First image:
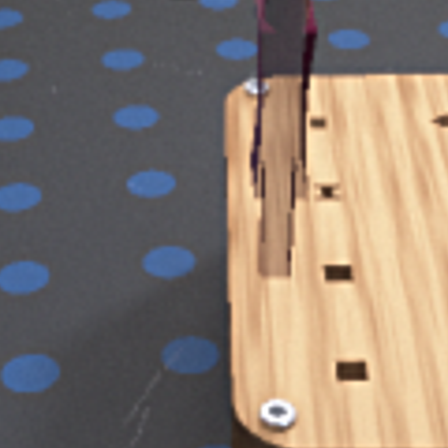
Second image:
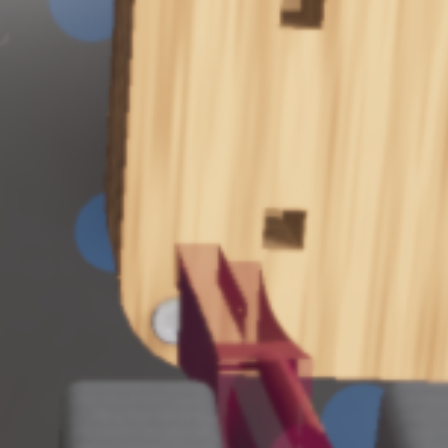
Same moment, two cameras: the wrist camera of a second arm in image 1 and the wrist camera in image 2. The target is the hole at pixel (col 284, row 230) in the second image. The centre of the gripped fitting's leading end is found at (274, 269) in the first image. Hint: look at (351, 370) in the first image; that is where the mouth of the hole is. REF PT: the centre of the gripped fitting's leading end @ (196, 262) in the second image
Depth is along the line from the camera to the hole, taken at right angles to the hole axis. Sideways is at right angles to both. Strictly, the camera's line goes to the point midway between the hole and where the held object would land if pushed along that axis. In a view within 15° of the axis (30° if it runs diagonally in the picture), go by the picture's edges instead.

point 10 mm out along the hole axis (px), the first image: (353, 308)
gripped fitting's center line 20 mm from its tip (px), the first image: (280, 136)
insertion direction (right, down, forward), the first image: [0.02, 0.90, 0.43]
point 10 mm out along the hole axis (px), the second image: (299, 257)
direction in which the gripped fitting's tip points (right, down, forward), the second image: [-0.04, -0.34, 0.94]
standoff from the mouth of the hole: 16 mm
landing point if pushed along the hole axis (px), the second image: (180, 220)
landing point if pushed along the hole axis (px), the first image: (274, 368)

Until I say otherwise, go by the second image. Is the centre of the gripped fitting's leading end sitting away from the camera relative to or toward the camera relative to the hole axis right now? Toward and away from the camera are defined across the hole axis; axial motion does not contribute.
toward

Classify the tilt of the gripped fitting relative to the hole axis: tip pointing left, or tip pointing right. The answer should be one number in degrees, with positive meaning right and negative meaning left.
-0.8

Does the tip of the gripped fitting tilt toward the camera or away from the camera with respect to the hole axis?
toward

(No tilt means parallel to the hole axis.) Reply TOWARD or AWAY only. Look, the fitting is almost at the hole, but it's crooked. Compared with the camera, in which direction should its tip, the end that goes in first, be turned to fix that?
AWAY
